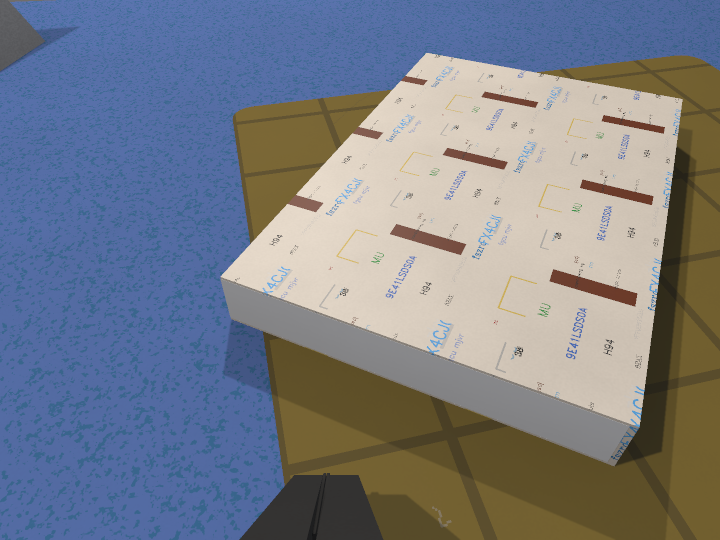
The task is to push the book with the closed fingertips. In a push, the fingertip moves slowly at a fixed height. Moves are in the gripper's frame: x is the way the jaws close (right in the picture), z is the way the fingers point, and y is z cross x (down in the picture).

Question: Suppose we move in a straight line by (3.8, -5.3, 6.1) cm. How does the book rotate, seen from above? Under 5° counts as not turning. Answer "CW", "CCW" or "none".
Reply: none
